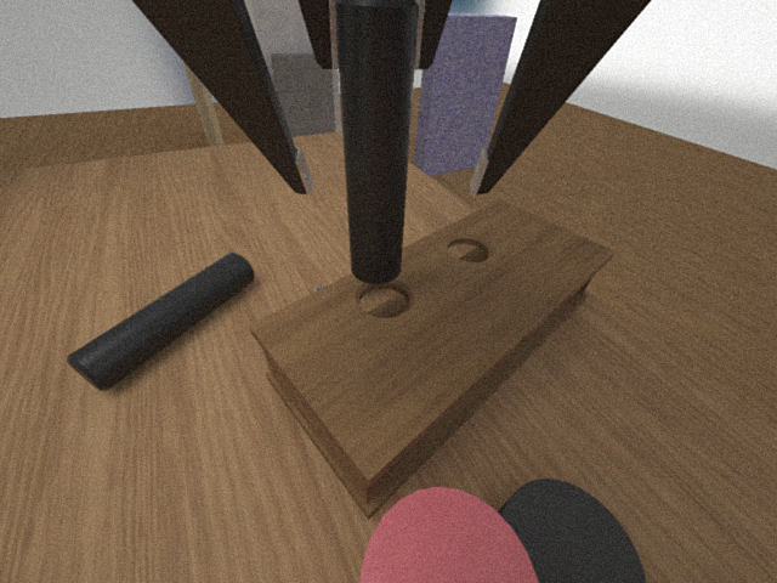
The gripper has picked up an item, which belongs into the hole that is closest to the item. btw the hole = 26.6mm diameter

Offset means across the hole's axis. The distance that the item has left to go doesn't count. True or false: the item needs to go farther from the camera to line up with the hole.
False

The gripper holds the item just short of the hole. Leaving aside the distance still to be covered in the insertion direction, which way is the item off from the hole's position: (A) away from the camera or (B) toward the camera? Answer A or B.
A

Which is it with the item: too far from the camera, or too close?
Too far from the camera, 3.9 mm.

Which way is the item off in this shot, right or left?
It's off to the left.

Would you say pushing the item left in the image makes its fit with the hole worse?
Yes
